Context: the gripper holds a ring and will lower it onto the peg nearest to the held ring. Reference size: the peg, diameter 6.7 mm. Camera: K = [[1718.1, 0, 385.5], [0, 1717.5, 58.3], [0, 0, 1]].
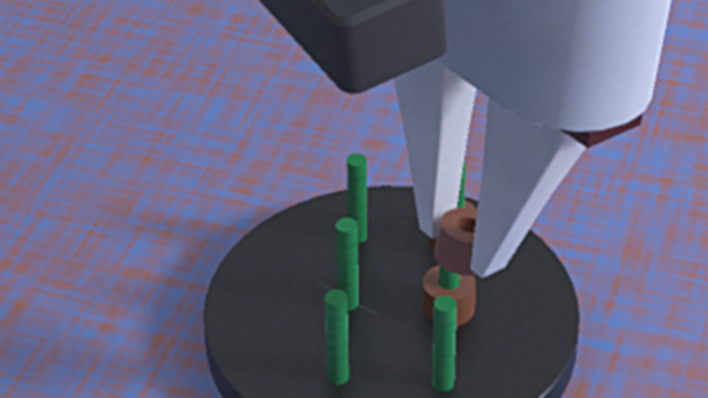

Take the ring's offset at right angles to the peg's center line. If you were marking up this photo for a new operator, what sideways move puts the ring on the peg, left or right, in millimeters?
Left, 4.7 mm

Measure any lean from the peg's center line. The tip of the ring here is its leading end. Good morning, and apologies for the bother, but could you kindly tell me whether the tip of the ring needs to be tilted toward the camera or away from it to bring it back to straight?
Away

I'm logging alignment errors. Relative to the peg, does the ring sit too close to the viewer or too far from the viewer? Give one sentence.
It sits too close to the viewer.

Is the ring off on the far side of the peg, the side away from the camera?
No

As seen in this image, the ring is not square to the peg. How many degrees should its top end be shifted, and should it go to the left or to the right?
8 degrees, to the left

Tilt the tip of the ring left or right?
Right

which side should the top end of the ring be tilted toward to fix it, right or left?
left
